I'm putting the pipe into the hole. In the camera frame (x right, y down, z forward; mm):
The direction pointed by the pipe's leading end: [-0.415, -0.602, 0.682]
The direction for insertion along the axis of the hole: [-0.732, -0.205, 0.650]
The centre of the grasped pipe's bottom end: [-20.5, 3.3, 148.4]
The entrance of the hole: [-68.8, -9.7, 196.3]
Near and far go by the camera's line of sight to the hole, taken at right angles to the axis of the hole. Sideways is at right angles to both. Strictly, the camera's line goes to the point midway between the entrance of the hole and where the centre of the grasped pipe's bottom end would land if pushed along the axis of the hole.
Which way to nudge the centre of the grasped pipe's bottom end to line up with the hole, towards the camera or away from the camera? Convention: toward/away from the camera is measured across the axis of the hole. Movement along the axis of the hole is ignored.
Away
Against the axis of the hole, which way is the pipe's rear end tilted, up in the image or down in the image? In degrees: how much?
Down, 29°
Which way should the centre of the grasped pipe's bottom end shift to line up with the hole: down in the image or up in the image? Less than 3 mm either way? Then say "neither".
neither
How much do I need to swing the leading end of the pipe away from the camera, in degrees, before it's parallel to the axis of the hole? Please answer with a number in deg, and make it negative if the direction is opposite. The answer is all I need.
-7
